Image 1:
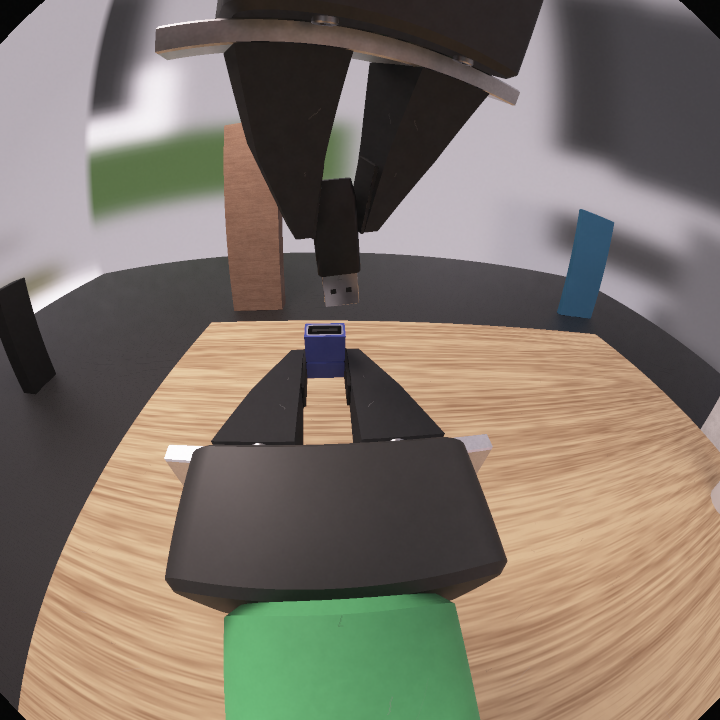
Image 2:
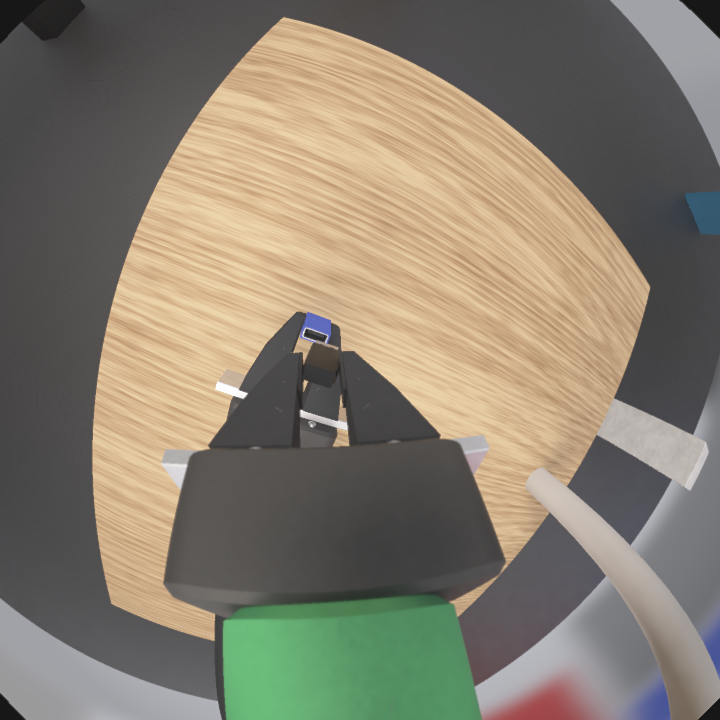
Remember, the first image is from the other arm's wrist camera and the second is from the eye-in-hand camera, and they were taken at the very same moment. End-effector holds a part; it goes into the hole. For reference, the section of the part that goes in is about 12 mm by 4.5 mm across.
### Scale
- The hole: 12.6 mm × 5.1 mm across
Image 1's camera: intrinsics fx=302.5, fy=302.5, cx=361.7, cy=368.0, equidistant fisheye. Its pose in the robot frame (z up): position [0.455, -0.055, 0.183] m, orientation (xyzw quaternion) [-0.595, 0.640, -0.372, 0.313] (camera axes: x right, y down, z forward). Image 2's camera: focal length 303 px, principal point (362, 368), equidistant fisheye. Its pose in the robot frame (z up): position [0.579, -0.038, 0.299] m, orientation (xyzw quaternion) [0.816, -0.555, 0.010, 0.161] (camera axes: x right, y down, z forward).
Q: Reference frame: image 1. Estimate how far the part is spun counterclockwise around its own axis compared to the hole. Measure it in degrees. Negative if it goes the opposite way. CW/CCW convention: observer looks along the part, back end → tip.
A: 3.3
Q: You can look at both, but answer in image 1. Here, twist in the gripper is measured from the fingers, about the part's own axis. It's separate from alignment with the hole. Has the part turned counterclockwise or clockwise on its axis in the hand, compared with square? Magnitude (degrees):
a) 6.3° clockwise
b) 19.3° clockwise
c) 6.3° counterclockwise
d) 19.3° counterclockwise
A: b
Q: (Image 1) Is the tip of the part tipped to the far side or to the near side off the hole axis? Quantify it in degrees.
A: Near side, 8.6°
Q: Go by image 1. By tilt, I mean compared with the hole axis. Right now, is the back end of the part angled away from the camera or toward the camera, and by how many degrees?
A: Away from the camera, 8.6 degrees
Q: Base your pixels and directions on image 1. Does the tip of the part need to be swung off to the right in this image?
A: No.
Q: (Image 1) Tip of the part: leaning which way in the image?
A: Right
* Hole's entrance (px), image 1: (324, 329)
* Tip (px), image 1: (341, 302)
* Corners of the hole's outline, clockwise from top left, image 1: (308, 325), (341, 325), (341, 333), (307, 334)
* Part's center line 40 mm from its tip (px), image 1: (331, 188)
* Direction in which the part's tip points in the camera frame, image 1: [0.05, 0.78, 0.63]
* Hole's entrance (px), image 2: (315, 336)
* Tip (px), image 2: (326, 347)
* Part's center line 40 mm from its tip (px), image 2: (319, 373)
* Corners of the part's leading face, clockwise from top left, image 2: (316, 339), (338, 347), (335, 355), (313, 347)
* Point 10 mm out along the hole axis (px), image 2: (314, 343)
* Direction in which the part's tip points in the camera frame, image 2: [-0.05, -0.32, 0.95]
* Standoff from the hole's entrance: 12 mm
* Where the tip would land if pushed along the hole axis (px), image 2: (326, 338)
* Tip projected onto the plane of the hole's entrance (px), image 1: (341, 328)
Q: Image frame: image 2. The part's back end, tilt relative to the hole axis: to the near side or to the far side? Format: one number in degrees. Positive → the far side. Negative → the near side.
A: -10.2
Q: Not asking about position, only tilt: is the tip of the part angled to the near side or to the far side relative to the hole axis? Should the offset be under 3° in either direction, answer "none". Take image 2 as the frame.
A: Far side
